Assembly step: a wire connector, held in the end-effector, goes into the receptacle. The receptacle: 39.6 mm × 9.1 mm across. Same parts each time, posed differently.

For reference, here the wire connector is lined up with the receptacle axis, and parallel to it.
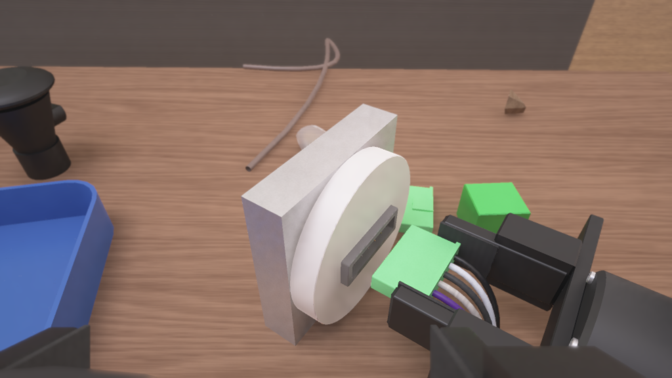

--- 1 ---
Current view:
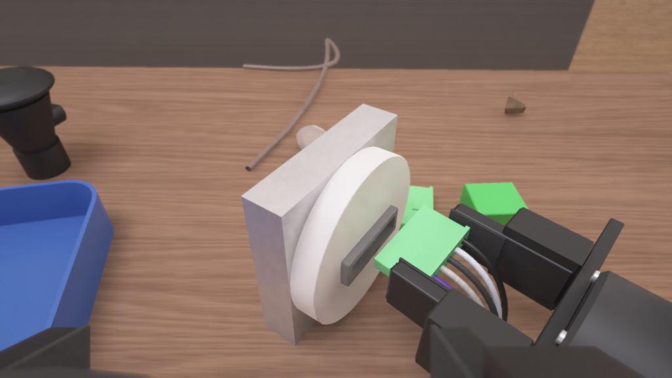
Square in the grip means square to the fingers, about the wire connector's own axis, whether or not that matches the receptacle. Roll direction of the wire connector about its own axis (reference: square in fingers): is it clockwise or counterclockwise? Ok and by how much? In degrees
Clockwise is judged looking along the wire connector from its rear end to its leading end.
counterclockwise, 12 deg

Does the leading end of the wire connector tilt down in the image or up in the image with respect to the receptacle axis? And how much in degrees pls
up, 7 deg

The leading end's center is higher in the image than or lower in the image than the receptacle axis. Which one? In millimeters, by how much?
higher, 10 mm

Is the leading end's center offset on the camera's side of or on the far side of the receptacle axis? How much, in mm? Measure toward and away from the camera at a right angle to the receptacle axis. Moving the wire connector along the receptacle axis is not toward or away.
far side, 3 mm

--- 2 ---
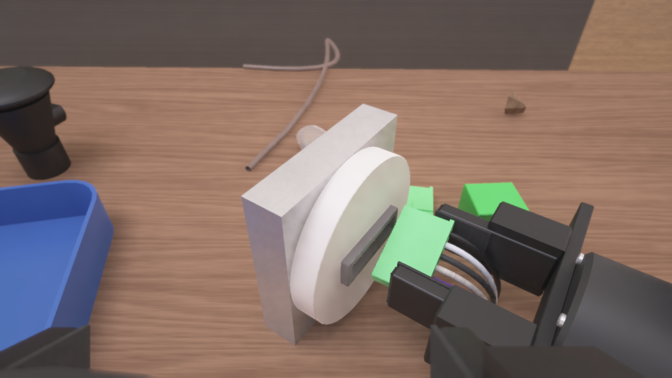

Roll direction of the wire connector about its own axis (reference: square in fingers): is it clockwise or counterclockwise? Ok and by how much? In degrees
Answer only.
counterclockwise, 24 deg

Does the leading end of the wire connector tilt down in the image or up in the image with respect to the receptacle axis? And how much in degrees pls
down, 3 deg

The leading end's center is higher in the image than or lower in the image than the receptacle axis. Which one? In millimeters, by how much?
higher, 5 mm

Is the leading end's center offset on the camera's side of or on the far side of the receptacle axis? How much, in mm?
far side, 4 mm
